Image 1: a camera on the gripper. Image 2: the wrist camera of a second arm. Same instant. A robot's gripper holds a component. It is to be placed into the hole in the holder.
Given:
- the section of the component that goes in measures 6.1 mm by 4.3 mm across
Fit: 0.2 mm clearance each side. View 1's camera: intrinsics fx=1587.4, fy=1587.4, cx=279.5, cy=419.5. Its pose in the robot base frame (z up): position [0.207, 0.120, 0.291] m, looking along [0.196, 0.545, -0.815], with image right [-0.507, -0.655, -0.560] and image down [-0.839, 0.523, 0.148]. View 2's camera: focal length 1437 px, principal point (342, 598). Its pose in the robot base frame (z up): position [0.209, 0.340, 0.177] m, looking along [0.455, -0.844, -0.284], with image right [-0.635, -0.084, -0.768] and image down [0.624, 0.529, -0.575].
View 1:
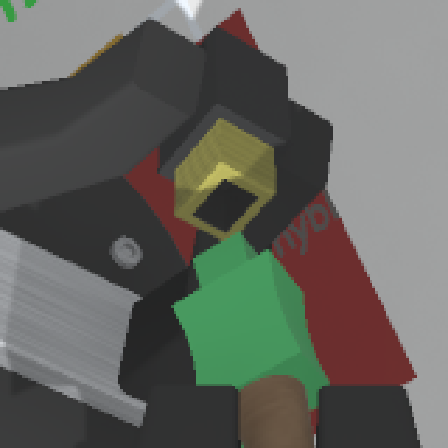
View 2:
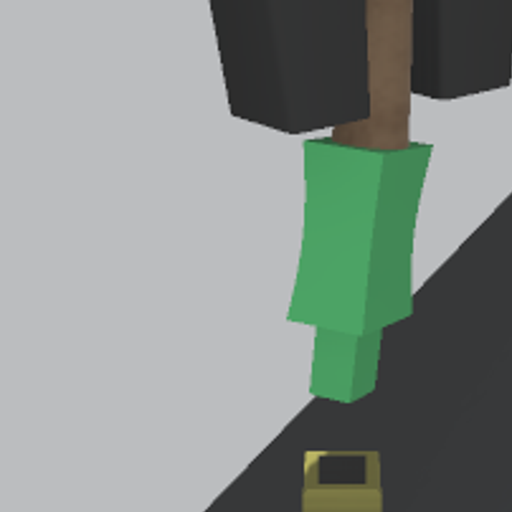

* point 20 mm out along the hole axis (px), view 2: (342, 278)
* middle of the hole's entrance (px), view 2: (342, 469)
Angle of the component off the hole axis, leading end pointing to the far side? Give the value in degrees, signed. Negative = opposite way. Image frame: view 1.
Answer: 3
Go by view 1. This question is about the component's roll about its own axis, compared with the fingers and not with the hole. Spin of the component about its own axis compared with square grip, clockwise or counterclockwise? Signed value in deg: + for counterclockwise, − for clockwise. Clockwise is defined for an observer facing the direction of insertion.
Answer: 30
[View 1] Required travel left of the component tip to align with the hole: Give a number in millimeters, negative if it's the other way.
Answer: 0
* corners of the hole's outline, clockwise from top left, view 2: (319, 455), (364, 455), (365, 484), (318, 484)
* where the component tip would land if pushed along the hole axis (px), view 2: (342, 469)
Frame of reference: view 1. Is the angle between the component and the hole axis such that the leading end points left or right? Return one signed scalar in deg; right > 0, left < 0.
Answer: -10
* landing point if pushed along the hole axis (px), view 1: (224, 206)
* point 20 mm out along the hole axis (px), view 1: (227, 329)
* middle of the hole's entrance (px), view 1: (225, 206)
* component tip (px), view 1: (225, 256)
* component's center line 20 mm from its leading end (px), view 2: (365, 183)
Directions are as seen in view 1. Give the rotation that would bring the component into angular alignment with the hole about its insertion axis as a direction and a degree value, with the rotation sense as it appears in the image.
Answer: anticlockwise 25 deg
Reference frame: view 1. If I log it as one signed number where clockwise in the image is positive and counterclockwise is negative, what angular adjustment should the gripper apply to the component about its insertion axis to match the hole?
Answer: -25°
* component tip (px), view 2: (342, 392)
